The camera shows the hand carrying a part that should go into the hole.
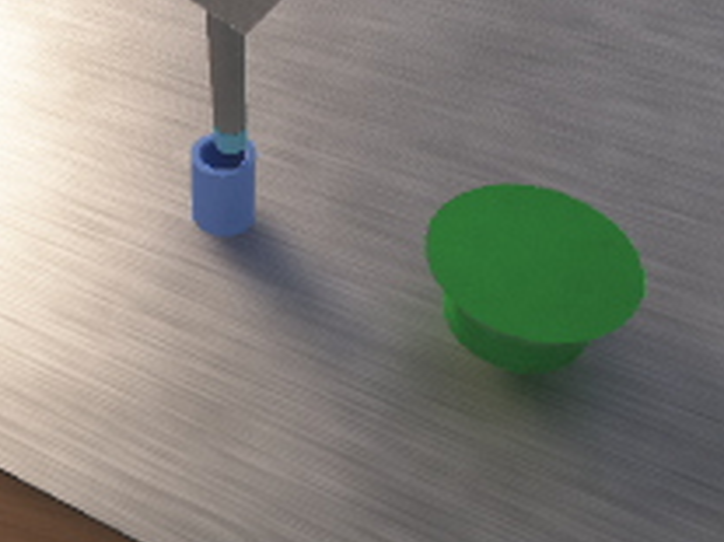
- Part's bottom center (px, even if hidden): (230,142)
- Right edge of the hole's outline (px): (245,153)
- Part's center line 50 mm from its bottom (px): (226,50)
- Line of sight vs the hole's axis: 48°
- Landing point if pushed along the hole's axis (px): (230,150)
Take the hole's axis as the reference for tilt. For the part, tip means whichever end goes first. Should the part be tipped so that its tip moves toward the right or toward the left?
Its tip should move toward the left.
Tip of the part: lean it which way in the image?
Left
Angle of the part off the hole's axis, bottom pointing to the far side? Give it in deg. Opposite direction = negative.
18
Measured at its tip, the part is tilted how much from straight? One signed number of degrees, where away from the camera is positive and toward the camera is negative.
+18°
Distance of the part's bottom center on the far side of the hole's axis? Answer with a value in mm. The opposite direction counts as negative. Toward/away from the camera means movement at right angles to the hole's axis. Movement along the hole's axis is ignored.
1.3
